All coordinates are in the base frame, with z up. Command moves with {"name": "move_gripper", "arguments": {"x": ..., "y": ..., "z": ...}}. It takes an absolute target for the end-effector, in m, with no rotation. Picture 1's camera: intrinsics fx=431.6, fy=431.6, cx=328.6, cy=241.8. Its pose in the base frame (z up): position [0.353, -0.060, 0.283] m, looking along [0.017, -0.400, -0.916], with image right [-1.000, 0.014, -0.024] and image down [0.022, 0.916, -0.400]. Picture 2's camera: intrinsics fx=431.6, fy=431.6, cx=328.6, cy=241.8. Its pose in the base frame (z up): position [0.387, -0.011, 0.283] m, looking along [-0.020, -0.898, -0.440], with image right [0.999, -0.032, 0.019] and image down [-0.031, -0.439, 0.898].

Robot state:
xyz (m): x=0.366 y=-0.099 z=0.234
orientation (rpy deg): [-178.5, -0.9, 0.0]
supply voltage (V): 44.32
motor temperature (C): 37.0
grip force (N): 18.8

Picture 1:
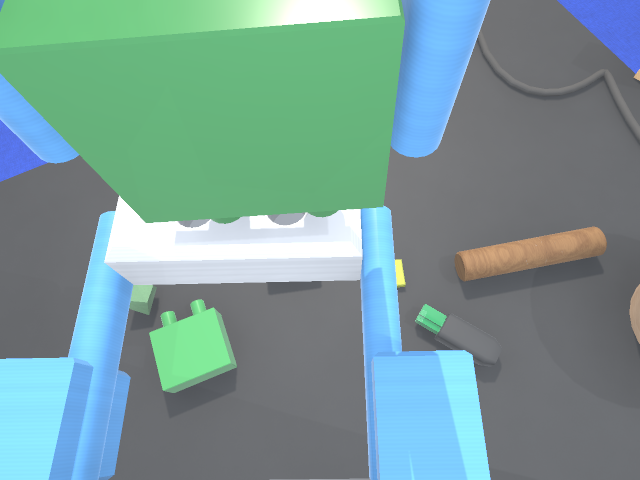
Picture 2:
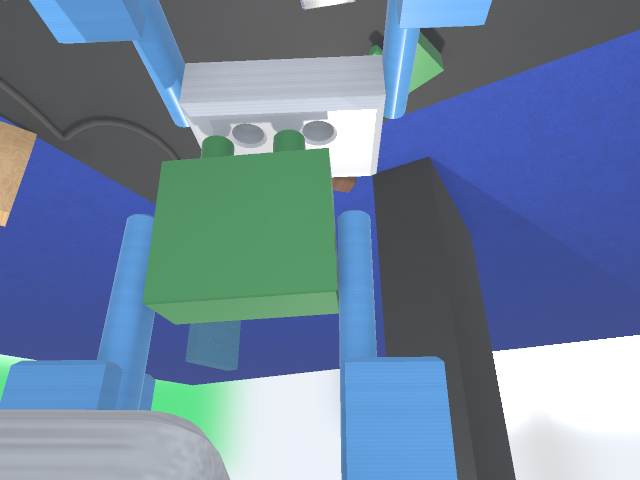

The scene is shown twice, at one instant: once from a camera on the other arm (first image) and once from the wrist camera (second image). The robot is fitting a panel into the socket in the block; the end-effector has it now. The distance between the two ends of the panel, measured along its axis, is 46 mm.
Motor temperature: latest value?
37.0 C
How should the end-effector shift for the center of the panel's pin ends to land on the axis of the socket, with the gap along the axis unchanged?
{"name": "move_gripper", "arguments": {"x": 0.374, "y": -0.100, "z": 0.234}}
